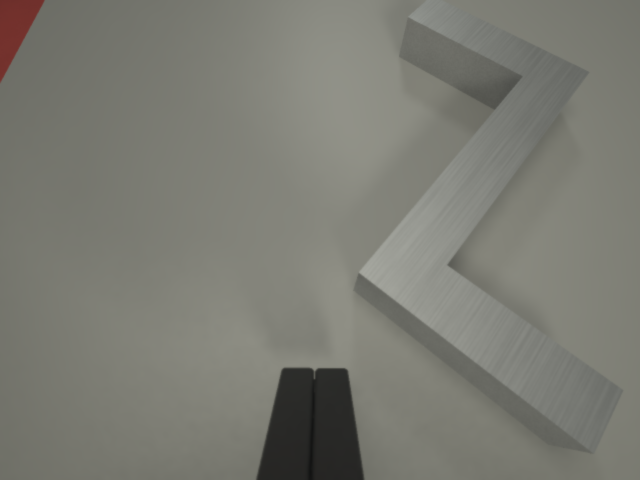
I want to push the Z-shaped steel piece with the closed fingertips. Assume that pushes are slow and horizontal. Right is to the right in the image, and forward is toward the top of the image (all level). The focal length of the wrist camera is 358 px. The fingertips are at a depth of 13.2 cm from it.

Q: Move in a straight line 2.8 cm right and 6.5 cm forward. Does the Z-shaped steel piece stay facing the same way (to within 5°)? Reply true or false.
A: false
